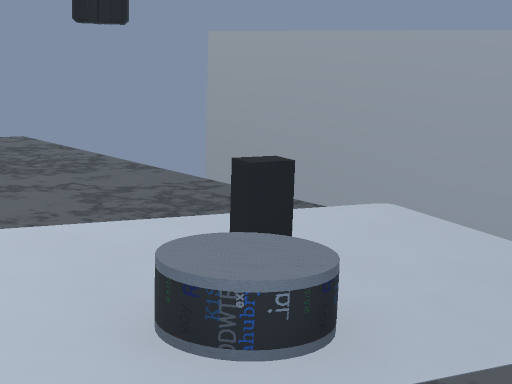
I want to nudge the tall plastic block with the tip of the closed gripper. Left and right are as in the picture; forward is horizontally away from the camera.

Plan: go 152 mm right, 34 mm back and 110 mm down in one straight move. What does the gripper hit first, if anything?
Nothing
